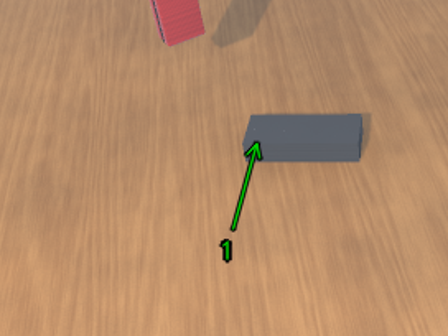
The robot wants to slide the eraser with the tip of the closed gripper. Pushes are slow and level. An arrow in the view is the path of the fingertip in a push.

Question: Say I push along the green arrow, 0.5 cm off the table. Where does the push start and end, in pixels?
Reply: From (233, 229) to (256, 143)

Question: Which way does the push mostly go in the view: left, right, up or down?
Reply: up

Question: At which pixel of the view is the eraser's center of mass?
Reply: (304, 137)

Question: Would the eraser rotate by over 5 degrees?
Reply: Yes
